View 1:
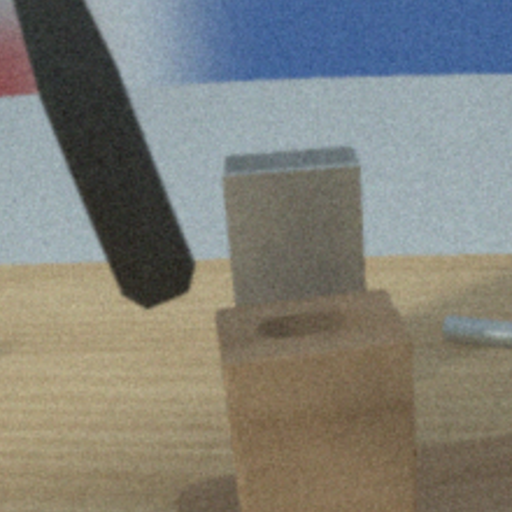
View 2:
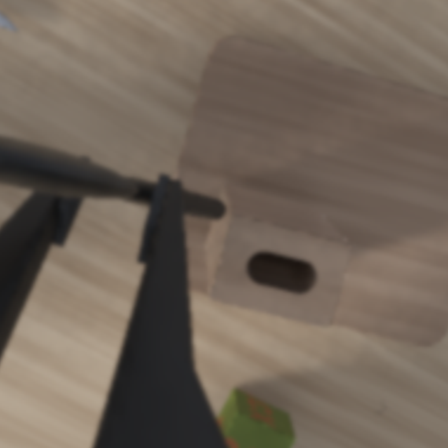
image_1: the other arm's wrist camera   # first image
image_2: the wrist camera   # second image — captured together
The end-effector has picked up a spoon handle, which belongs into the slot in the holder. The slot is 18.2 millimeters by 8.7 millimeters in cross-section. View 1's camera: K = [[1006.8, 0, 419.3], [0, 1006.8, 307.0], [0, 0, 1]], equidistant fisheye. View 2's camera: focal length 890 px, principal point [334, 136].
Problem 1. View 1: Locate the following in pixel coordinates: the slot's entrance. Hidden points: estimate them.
[309, 323]
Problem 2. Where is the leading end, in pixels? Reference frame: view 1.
[167, 299]
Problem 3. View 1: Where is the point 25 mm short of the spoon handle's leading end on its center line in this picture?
[113, 171]
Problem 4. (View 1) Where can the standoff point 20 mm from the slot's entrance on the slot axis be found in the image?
[301, 213]
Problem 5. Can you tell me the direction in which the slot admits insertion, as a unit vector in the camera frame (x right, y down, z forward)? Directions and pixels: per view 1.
[0.02, 0.91, 0.42]
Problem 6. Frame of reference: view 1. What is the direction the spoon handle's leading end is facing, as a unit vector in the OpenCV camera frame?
[0.31, 0.89, 0.35]
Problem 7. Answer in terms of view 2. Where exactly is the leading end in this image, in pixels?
[200, 206]
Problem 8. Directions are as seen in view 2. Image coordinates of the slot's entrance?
[282, 272]
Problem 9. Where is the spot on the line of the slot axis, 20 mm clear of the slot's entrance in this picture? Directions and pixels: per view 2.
[290, 291]
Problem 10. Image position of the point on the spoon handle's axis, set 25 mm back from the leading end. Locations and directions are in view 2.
[175, 200]
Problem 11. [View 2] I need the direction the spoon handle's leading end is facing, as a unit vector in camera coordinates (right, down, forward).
[0.07, 0.13, 0.99]
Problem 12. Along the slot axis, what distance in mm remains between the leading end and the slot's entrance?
2.7 mm
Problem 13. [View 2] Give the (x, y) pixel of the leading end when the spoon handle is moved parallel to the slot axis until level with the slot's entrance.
[200, 204]
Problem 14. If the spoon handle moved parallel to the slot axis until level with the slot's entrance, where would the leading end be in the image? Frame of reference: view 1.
[169, 313]
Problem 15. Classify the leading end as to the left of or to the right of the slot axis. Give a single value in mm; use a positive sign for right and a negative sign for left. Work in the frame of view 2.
-20.0
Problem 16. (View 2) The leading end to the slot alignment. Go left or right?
right
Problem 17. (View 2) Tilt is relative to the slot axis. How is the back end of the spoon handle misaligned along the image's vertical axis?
Tilted up
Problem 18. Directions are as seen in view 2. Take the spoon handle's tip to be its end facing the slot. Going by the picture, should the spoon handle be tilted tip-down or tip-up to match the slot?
tip-up
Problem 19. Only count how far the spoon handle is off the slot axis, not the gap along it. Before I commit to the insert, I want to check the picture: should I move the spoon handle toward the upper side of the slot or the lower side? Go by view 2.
Move it toward the lower side in the picture.
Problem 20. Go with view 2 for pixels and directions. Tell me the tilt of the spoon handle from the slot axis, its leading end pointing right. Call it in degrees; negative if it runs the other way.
13
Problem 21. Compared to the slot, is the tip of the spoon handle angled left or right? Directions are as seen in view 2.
Right.
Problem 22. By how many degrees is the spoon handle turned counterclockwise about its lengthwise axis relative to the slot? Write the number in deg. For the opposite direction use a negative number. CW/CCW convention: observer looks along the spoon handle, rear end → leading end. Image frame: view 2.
3
